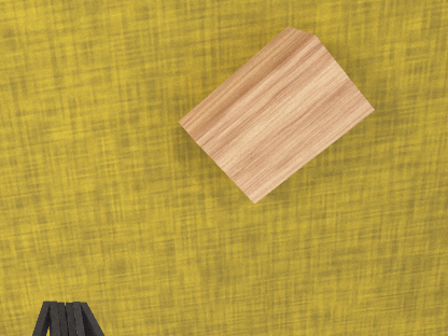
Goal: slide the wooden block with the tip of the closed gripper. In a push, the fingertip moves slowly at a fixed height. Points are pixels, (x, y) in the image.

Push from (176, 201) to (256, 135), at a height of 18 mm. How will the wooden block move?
It slides along with almost no turn.
